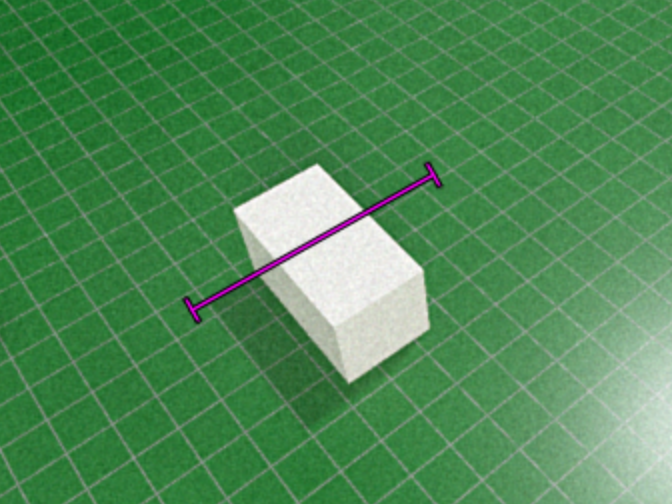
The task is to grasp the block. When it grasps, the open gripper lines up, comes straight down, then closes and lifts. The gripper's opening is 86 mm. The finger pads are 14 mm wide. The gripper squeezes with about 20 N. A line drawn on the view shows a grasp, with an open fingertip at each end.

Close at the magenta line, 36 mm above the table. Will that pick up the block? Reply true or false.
false
